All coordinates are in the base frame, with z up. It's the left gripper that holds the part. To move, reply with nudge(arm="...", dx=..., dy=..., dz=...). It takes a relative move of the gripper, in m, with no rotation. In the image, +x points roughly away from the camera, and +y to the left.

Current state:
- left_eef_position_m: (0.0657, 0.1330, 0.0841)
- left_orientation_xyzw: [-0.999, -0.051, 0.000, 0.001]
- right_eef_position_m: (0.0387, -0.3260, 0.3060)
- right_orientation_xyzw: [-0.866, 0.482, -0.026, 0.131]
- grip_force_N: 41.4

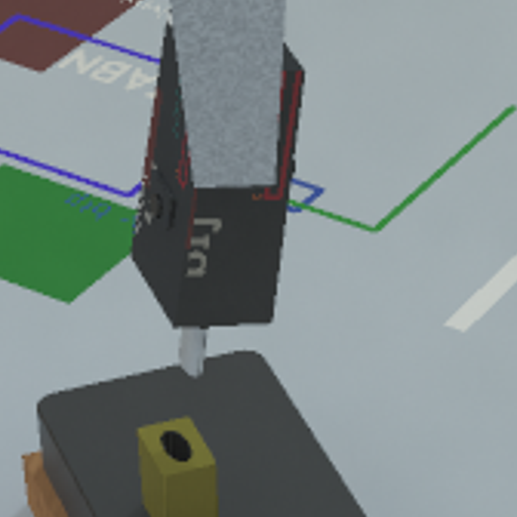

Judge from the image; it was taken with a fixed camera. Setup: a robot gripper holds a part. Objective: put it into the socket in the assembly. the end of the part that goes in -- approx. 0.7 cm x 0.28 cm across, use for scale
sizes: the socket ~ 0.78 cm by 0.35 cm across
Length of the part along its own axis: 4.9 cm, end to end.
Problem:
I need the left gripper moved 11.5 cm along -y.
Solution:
nudge(arm="left", dx=0.0000, dy=-0.1150, dz=0.0000)
